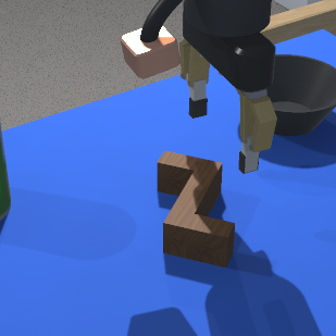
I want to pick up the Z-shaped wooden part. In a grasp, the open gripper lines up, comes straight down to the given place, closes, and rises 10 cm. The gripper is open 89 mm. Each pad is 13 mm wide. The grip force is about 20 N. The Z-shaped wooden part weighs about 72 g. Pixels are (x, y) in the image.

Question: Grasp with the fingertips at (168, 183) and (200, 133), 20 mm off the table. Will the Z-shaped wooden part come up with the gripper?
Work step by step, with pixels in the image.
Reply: Way in: clear.
The fingers overlap it by 14 mm from their tips.
Width at the pads: 22 mm
Once gripped, the pads press on it head-on.
Weight: about 72 g
Center of mass: (193, 206), 52 mm horizontally from the middle of where it's gripped
The pads can hold that.
Answer: Yes.
